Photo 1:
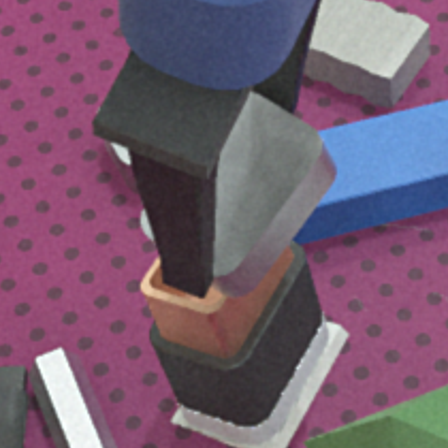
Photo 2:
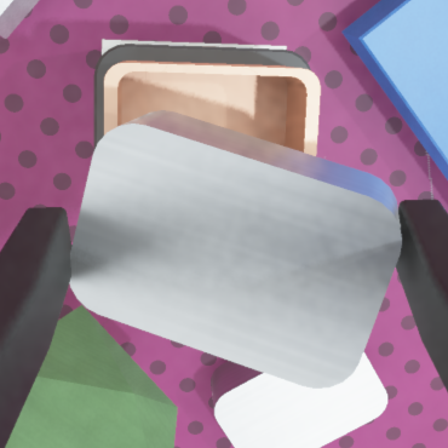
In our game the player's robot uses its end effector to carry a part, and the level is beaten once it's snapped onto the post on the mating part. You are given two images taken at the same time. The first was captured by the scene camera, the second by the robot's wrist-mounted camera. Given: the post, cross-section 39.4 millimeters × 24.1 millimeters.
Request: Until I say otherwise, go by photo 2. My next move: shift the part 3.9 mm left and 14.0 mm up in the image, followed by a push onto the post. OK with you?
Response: No. Tilt the part's back end 17 deg right and 2 deg up in the image, pivoting on its leading end. Roll it 14 deg counterclockwise, as seen from its back end. Then make that move, and slide it straight on.

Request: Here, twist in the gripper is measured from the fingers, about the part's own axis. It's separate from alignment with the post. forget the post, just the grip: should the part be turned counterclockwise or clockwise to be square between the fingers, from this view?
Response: counterclockwise

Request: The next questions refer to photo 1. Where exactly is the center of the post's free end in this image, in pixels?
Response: (210, 247)

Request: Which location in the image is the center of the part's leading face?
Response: (249, 206)

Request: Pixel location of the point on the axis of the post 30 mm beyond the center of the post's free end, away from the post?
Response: (184, 175)

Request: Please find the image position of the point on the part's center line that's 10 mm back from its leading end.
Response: (238, 191)

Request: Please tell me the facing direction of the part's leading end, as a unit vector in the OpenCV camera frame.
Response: [0.15, 0.32, 0.93]

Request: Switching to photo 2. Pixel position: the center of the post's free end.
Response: (212, 132)

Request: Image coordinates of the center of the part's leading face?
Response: (244, 228)

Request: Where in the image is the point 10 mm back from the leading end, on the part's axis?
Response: (233, 246)

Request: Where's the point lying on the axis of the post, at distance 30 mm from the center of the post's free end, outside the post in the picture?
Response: (228, 155)

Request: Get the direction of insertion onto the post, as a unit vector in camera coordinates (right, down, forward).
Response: [-0.09, -0.21, 0.97]

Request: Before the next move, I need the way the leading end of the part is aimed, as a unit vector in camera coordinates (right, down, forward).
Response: [0.19, -0.24, 0.95]

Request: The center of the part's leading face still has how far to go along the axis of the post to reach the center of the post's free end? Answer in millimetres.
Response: 17.8 mm

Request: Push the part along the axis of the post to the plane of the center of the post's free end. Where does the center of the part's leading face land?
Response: (232, 206)

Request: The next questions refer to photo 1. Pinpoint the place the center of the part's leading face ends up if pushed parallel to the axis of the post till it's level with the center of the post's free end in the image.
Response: (263, 248)

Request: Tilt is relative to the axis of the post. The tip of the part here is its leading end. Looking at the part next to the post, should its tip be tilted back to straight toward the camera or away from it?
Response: Its tip should be tilted back toward the camera.
